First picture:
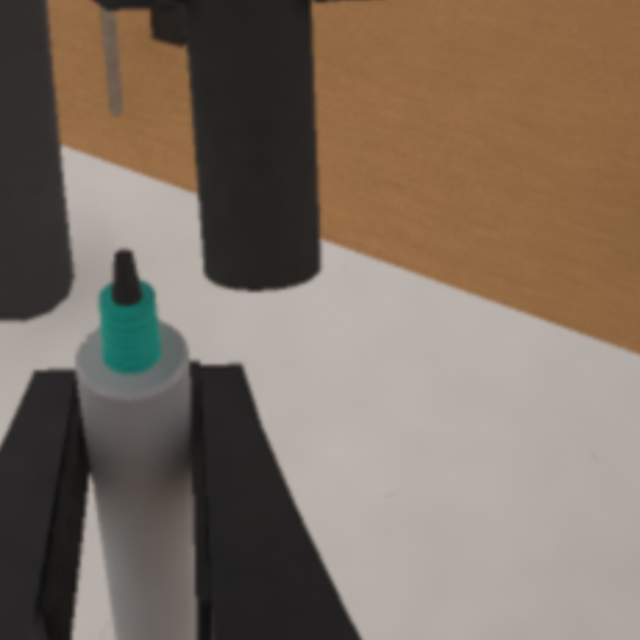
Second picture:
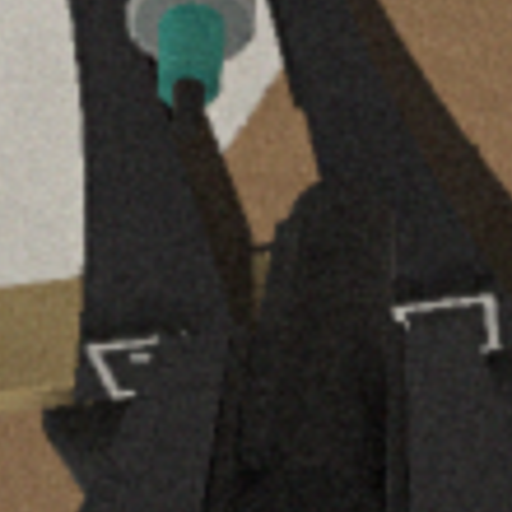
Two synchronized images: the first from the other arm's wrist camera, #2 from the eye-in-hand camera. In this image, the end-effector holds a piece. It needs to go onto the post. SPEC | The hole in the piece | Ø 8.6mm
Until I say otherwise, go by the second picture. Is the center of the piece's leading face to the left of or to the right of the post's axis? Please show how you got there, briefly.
Leading end at (342, 221), post at (186, 132)
Gap along the axis ≈ 5.8 mm
Pushed straight on, it lands at (340, 177)
Its miss has a component of 153.5 px to the right
Scale that way ≈ 9.47 px/mm
Offset = 153.5 / 9.47 = 16.2 mm
Answer: right

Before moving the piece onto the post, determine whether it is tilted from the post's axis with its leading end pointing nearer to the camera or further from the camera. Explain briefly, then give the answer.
If it were straight, the piece would be seen about 54° from end-on
It's seen about 35° from end-on
Its rear end leans 54 - 35 = 19° nearer to the camera, so its leading end points further from the camera
Answer: further

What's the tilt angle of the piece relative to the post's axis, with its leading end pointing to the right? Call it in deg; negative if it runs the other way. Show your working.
Leading end at (342, 221)
30 mm back along its center line: (321, 422)
If it were straight, that would be at (357, 494)
The difference has a component of 39.0 px to the left
At about 11.47 px/mm, that's 39.0 / 11.47 = 3.4 mm
Its rear end leans asin(3.4 / 30) = 7° that way, so its leading end points to the right
Answer: 7

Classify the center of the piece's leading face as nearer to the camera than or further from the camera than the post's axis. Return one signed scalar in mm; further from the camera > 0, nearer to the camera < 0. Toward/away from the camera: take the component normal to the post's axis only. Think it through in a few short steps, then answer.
The second picture: leading end at (342, 221), post at (186, 132)
The first picture: leading end at (262, 271), post at (123, 254)
Let g be the gap along the axis, d the offset away from the second picture's camera, and s the offset to the right in the second picture
s ≈ 16.2 mm
In the second picture it looks 8.7 mm out along the axis: 0.77 g + 0.64 d - 0.05 s = 8.7
In the first picture it looks -2.9 mm out along the axis: 0.79 g - 0.59 d - 0.18 s = -2.9
Solving: g = 5.9 mm, d = 7.8 mm
Answer: 7.8

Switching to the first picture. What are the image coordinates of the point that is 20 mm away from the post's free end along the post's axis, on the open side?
(109, 94)

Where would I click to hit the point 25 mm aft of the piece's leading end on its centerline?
(247, 8)

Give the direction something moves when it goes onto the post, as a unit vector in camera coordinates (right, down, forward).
[0.02, 0.83, 0.55]

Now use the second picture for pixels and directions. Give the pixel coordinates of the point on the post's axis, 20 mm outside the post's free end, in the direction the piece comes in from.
(177, 299)

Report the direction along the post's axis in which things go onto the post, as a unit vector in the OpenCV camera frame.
[-0.09, -0.72, 0.69]

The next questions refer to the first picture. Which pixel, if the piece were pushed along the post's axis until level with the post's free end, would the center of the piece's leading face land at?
(260, 316)

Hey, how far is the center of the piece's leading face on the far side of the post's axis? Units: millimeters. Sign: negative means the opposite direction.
-10.7

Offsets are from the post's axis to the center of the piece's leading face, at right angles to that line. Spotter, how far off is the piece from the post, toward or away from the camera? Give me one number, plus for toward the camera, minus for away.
+10.7 mm
